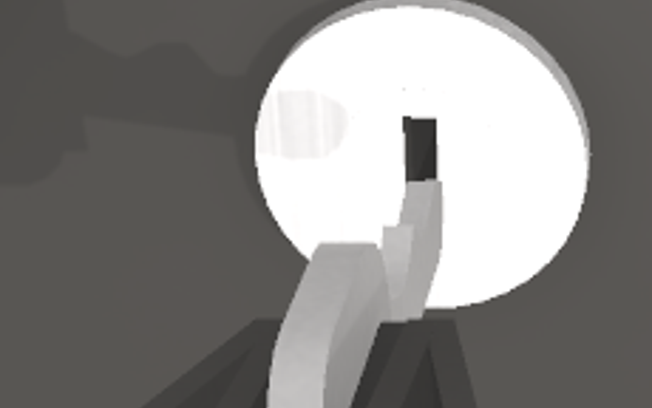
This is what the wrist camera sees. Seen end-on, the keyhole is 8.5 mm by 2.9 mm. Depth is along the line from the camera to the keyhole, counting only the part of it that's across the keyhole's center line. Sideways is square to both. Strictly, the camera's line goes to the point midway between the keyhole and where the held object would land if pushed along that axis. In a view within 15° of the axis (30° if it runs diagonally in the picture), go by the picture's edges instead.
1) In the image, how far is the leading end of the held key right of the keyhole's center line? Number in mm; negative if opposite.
1.5
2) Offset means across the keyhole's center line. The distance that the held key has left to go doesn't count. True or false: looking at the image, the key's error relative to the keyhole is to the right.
True
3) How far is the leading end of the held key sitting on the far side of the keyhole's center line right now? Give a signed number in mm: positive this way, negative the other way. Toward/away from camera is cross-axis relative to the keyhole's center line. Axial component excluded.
-3.2
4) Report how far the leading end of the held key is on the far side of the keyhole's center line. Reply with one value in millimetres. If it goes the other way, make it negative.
-3.2
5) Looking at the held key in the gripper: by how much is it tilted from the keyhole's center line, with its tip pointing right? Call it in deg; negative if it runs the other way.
0
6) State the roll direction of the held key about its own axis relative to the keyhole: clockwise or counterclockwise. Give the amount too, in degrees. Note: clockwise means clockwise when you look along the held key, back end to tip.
counterclockwise, 2 degrees
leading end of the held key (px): [428, 194]
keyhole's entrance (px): [421, 162]
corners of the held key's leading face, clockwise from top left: [413, 180], [441, 180], [443, 207], [416, 207]
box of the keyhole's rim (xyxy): [402, 116, 439, 207]
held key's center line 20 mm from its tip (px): [389, 310]
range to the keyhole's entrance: 19.2 cm
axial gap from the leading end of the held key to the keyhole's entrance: 11.4 mm
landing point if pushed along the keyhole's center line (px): [449, 136]
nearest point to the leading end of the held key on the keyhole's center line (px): [399, 220]
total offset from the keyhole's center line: 3.5 mm
